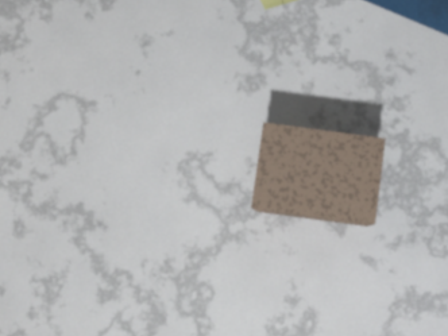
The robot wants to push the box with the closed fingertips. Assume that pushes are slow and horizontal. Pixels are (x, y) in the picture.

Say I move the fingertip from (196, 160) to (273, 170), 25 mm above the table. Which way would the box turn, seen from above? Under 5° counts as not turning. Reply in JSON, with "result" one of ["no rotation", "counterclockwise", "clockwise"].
{"result": "no rotation"}
